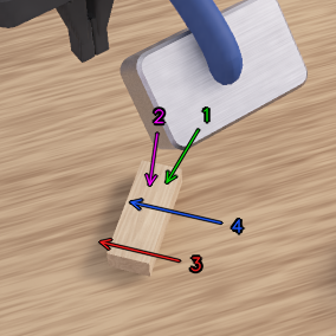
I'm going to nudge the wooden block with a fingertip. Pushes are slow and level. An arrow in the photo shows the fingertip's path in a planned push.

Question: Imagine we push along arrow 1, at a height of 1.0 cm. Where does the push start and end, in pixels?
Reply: From [198, 129] to [166, 182]

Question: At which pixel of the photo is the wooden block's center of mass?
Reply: [145, 216]

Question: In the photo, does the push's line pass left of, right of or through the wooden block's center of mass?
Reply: Through it

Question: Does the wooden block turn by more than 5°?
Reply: No
